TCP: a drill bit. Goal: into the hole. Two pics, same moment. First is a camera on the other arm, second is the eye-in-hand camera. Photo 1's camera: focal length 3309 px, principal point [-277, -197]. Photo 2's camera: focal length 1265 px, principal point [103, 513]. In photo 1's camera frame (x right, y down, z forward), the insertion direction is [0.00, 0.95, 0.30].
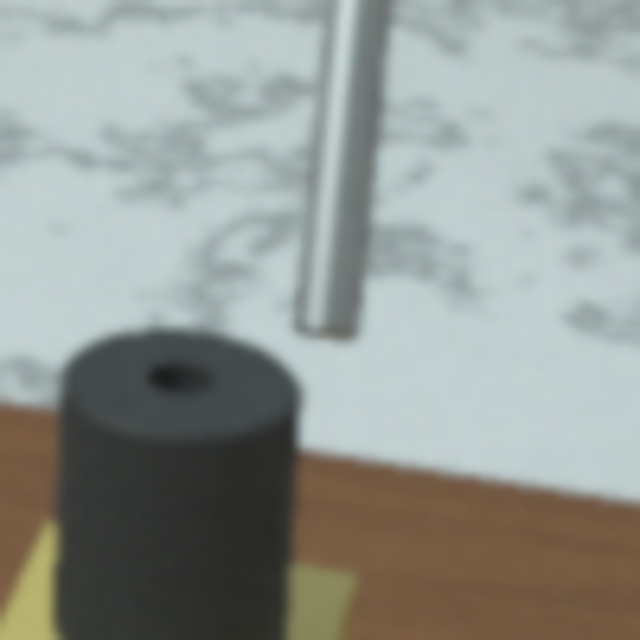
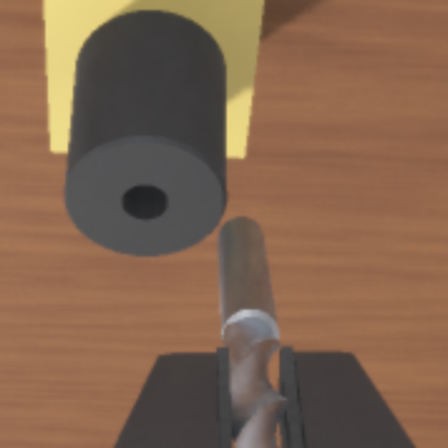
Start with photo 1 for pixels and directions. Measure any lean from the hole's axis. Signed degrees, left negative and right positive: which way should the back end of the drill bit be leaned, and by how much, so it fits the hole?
-2.8°
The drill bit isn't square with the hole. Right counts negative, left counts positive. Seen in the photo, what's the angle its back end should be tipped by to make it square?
2.8°
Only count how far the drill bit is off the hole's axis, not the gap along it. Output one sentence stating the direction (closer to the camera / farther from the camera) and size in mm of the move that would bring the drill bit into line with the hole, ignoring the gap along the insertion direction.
Move it 1.3 mm farther from the camera.
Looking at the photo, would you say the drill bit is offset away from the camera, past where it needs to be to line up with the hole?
No
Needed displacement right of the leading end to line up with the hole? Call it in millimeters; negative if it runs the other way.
-9.4
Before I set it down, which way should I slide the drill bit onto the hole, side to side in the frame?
Left
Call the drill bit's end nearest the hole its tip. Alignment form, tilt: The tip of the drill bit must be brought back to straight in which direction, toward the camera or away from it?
The tip must be brought back 29.0° away from the camera.
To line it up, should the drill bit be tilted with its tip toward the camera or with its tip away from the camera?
Tilt it 29.0° with its tip away from the camera.
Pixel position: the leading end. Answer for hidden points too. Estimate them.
[325, 338]
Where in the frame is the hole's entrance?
[181, 378]
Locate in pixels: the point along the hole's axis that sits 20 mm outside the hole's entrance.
[194, 105]
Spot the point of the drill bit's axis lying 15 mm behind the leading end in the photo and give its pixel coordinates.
[348, 115]
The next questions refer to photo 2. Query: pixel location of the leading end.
[240, 238]
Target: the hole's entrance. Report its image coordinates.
[145, 202]
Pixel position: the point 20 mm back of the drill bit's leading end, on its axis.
[247, 307]
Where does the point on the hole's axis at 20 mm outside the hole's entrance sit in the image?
[138, 358]
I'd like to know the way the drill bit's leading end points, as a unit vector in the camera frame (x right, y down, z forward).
[0.06, -0.48, 0.87]
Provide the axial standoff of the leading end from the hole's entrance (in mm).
4.5
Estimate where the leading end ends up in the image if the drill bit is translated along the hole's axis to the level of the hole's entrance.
[240, 204]
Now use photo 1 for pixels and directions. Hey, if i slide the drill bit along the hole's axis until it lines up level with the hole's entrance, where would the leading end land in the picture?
[321, 399]
